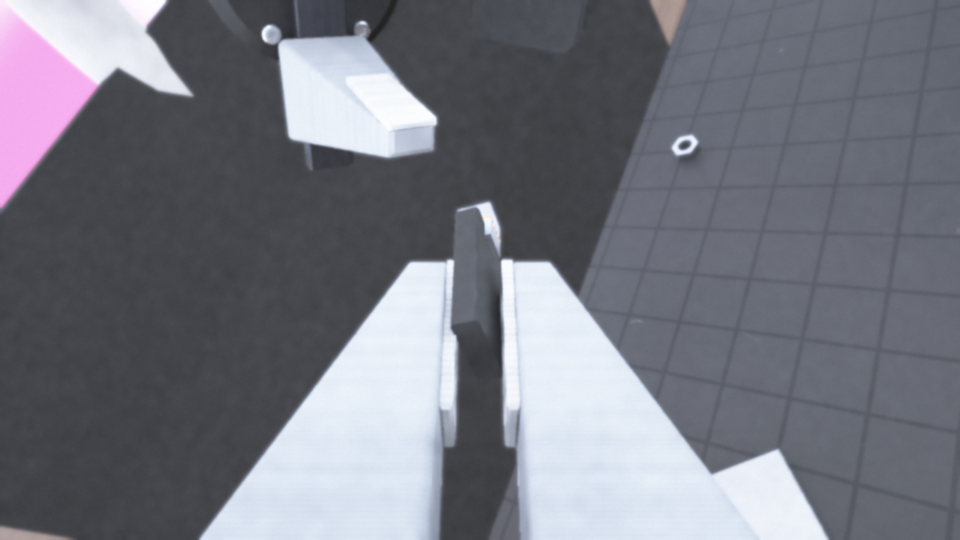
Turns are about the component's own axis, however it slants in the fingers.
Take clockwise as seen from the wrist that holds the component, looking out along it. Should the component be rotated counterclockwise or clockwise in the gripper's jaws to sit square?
Clockwise

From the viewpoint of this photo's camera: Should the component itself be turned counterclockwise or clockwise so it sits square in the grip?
Clockwise

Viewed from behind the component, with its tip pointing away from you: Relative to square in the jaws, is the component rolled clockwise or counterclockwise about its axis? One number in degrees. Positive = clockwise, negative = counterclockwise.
-17.0

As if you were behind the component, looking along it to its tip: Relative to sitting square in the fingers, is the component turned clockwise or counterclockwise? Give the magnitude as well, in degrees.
17.0° counterclockwise
